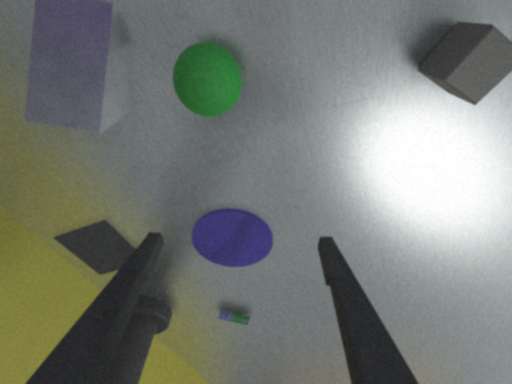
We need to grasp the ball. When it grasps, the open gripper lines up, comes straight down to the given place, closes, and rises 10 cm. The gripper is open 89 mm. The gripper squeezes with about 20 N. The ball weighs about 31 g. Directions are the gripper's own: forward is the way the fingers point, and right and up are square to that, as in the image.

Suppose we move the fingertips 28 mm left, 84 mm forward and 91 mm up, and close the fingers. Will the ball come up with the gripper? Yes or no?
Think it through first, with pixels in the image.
Open fingertips: [131, 36] and [273, 38]
Their height above the table: 22 mm
Way in: clear.
The fingers overlap it by 6 mm from their tips.
They only catch its edge, so the first finger pushes it aside.
Answer: No

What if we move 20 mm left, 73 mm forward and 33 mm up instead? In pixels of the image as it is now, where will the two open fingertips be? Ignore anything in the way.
[157, 131] and [279, 133]

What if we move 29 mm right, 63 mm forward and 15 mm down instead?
[227, 194] and [337, 196]

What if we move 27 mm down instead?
[172, 267] and [311, 270]

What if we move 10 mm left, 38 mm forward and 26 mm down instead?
[172, 223] and [290, 226]

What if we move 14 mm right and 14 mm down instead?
[190, 254] and [337, 258]

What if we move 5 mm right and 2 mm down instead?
[172, 241] and [326, 245]

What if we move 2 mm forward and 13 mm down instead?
[168, 250] and [314, 254]
